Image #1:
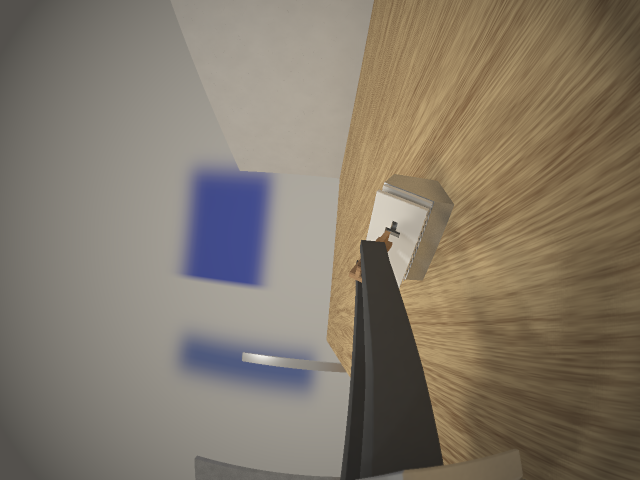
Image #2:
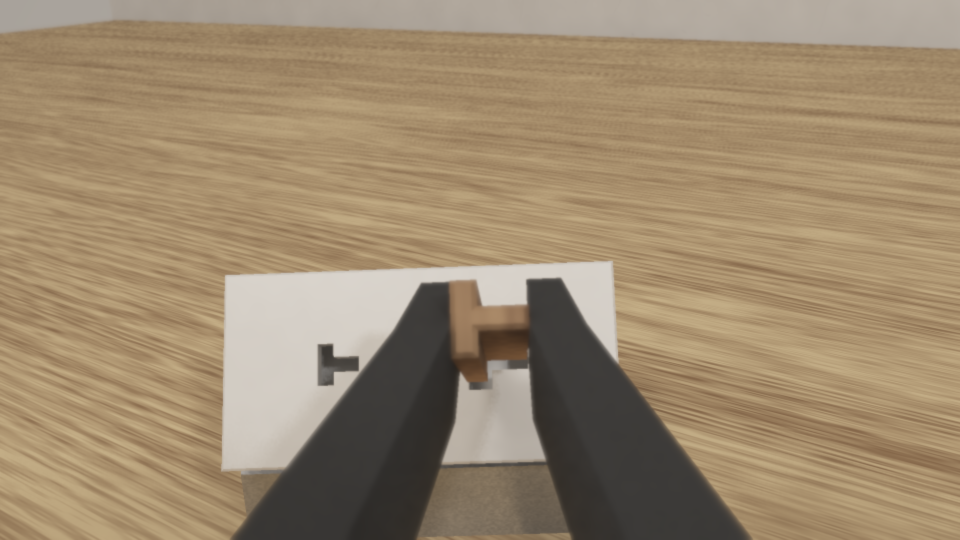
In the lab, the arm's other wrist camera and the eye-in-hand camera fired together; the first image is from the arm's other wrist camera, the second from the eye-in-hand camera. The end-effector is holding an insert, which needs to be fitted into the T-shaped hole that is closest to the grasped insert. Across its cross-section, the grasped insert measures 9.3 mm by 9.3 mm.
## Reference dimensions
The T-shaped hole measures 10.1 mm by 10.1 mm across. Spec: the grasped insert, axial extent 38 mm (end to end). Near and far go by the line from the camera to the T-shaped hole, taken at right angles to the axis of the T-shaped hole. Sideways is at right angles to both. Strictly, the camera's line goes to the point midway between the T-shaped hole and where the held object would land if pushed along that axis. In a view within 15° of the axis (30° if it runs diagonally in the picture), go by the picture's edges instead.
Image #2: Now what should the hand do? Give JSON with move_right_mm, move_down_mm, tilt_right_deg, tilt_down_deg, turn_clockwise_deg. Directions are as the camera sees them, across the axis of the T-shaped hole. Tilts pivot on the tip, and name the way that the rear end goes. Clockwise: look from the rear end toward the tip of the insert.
{"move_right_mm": 0.0, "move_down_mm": 0.0, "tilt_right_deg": 0, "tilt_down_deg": 0, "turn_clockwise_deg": 0}
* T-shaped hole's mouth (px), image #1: [393, 228]
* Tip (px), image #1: [386, 237]
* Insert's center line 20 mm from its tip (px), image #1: [373, 254]
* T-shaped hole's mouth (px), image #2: [498, 358]
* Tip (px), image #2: [496, 351]
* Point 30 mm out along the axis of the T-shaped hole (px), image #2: [493, 337]
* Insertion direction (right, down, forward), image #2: [0.03, 0.18, 0.98]
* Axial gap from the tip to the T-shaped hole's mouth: 11.6 mm
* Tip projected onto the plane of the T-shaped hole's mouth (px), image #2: [498, 358]
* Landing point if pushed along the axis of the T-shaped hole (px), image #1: [393, 228]
